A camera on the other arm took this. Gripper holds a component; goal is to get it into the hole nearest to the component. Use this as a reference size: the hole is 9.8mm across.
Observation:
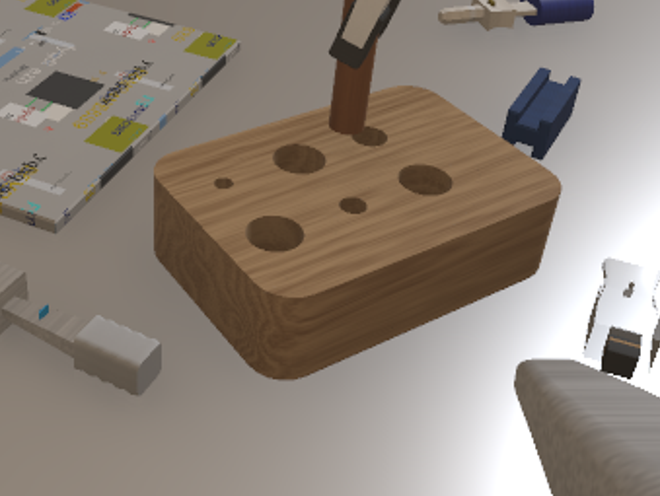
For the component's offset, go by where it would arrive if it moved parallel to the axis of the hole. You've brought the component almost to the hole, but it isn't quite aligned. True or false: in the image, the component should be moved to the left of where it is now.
False

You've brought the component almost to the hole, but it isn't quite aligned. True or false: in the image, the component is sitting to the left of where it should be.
True
